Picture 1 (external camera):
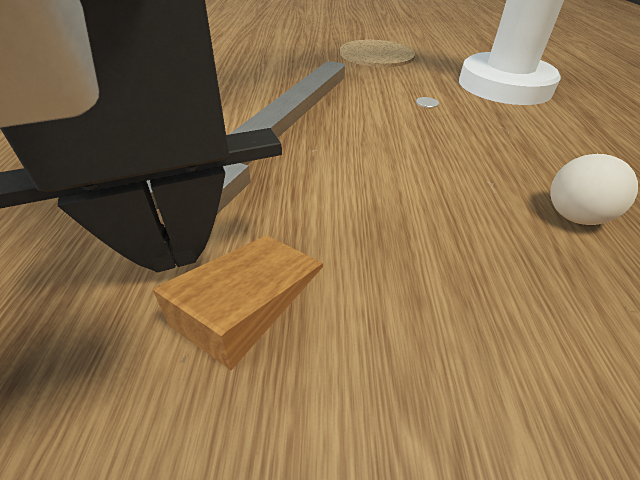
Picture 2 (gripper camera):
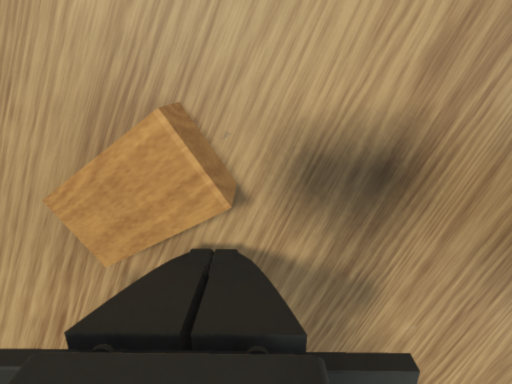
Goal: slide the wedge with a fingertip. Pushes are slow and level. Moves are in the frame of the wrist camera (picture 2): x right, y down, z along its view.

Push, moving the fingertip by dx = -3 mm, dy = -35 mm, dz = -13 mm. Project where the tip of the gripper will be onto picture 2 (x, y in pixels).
(201, 171)

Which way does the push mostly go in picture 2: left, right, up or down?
up

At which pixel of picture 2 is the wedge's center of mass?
(150, 185)

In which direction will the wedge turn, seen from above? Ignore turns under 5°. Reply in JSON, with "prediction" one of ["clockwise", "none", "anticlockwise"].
{"prediction": "anticlockwise"}
